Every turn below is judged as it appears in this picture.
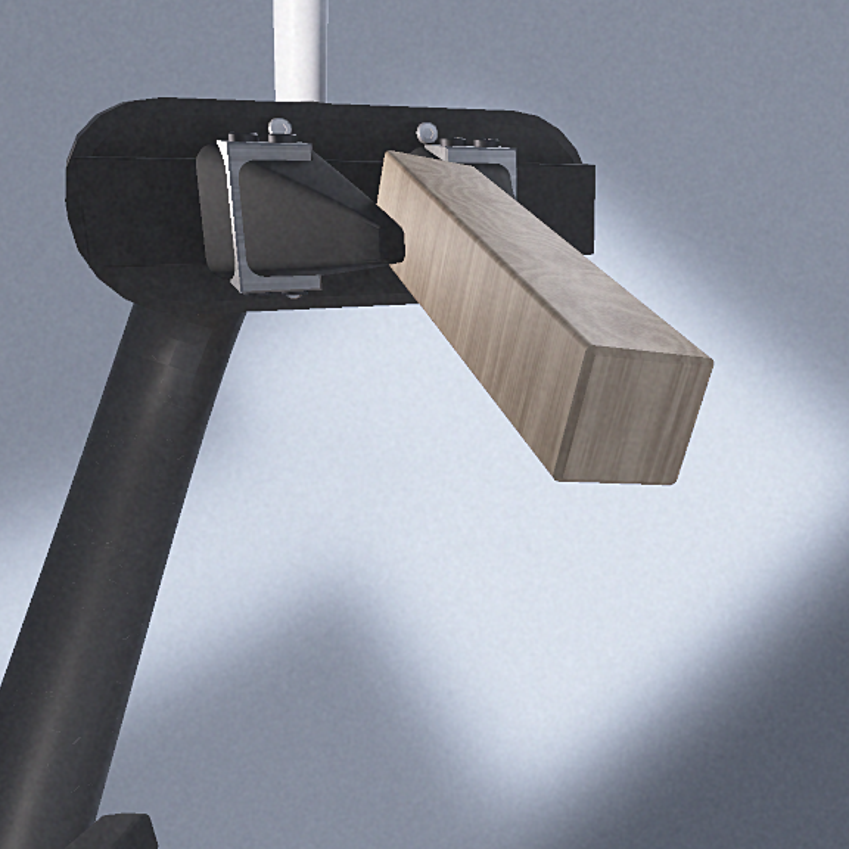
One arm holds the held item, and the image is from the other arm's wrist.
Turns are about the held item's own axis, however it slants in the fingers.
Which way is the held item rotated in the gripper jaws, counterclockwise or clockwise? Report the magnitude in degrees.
Clockwise, 9°
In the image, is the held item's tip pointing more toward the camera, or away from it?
Toward
